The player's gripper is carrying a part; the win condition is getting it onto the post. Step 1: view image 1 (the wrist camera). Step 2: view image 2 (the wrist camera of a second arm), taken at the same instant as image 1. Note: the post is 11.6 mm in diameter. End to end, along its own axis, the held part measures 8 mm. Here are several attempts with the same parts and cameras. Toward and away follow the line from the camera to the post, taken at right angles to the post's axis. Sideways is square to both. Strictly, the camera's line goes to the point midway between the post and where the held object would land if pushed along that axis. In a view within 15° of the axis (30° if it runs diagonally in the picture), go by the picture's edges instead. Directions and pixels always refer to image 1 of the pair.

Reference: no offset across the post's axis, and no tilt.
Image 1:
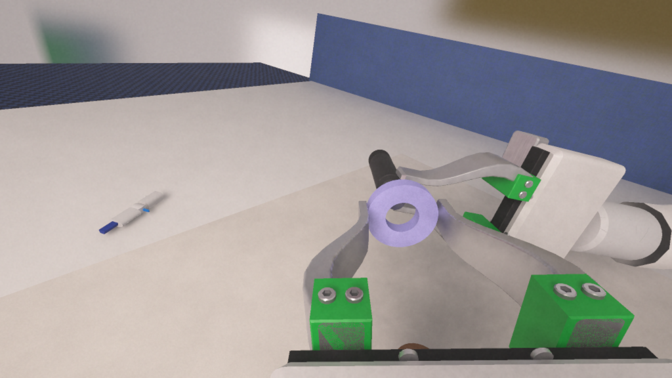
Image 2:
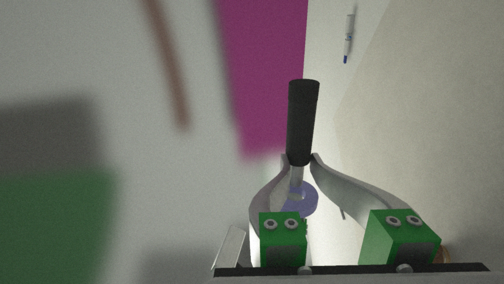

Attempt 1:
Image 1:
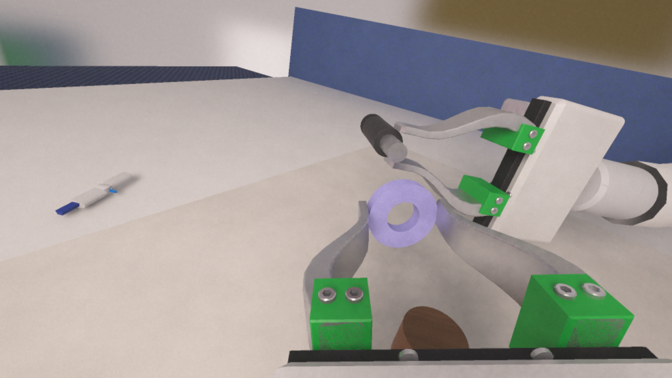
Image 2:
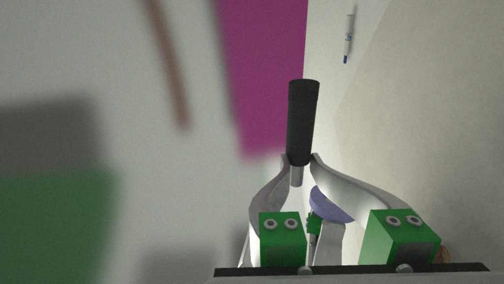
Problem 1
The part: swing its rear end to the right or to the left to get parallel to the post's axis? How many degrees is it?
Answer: left, 4.3°

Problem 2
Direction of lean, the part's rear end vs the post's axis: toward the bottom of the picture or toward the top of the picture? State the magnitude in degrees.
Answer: up, 1.0°

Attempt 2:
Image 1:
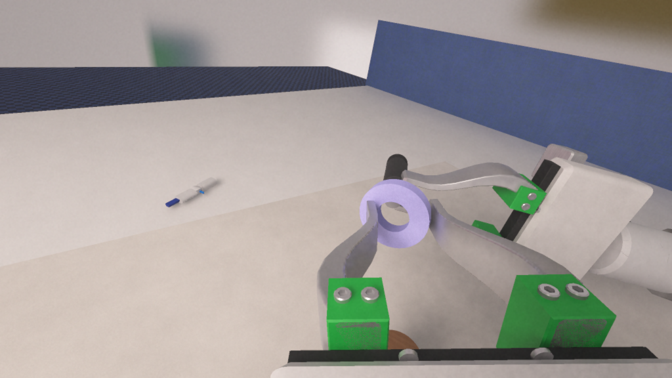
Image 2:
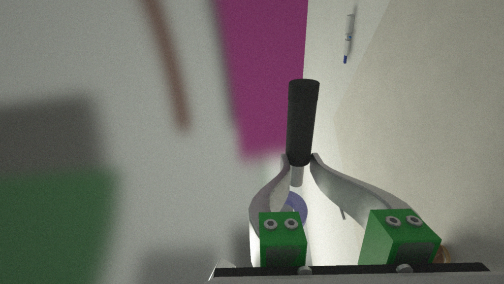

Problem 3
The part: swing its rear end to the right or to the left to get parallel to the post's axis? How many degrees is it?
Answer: right, 12.9°

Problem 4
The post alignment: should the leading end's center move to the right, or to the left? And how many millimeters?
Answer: left, 3 mm

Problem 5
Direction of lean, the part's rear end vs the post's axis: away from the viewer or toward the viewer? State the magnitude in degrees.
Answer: toward, 0.6°

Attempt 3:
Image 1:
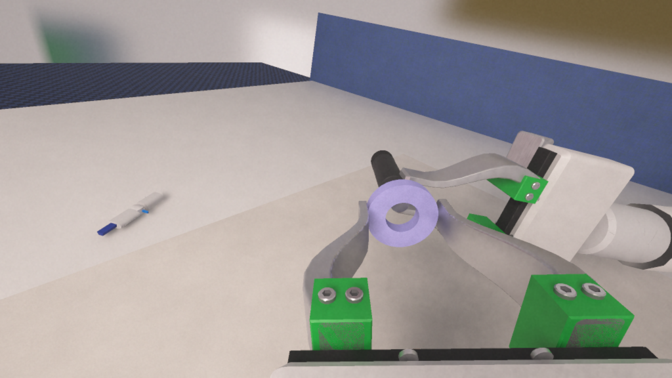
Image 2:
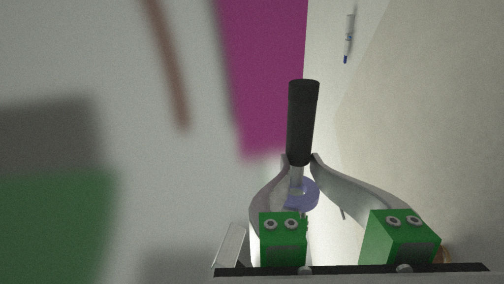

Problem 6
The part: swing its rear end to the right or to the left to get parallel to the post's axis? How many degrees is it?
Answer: left, 0.1°

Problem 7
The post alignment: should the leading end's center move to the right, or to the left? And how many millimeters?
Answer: right, 2 mm

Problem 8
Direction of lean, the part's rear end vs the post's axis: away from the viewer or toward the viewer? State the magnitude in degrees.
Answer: 0.0°
